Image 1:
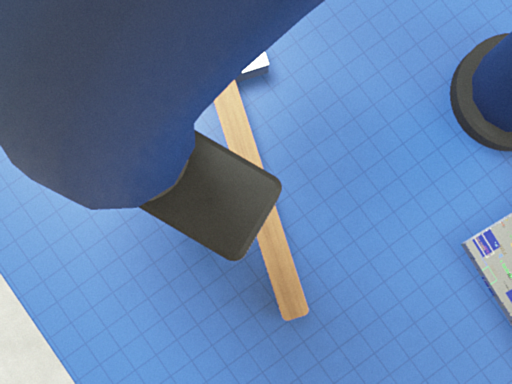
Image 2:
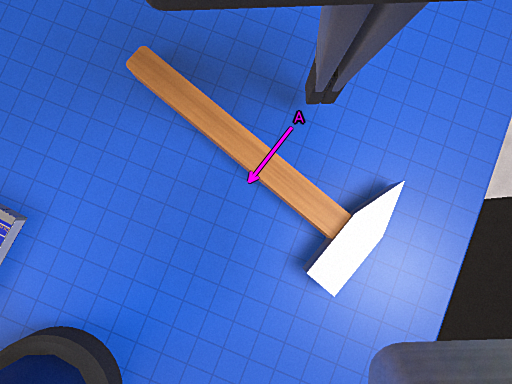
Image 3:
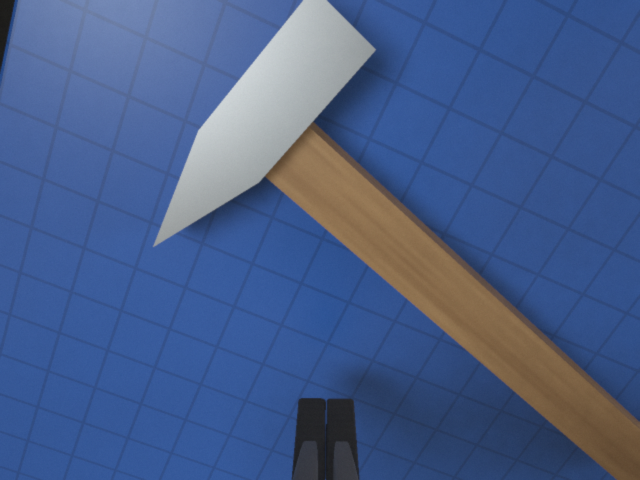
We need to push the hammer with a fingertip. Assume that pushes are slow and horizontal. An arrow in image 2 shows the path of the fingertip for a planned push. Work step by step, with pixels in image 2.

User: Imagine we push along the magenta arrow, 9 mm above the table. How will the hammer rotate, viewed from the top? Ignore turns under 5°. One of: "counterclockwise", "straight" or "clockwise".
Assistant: Center of mass: (335, 228)
Path: (291, 128) to (249, 181)
Looking along the push, its line passes 66 mm right of the center of mass.
Pushing on the right turns it counterclockwise.
Answer: counterclockwise
